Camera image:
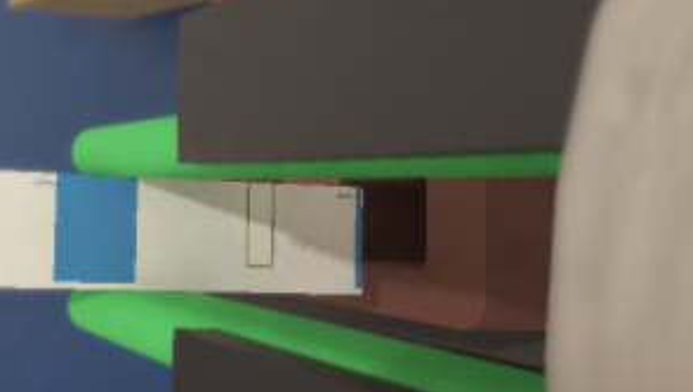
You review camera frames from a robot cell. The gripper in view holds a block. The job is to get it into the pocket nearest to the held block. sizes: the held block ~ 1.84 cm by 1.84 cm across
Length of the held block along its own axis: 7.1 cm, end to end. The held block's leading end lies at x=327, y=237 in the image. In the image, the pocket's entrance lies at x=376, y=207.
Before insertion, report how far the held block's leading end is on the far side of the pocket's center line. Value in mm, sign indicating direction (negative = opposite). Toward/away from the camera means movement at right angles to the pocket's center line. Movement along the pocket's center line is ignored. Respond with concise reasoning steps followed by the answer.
Tip at x=327, y=237, pocket at x=376, y=207
Gap along the axis ≈ 10.7 mm
Pushed straight in, it lands at x=378, y=239
Its miss has a component of 1.8 px toward the camera
Scale that way ≈ 4.0 px/mm
Offset = 1.8 / 4.0 = 0.4 mm
So: -0.4
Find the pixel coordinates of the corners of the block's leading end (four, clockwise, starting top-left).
x=295, y=187, x=364, y=187, x=363, y=294, x=294, y=282
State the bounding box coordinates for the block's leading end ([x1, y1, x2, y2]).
[294, 187, 364, 294]
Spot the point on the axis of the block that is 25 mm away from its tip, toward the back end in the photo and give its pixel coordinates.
x=202, y=233
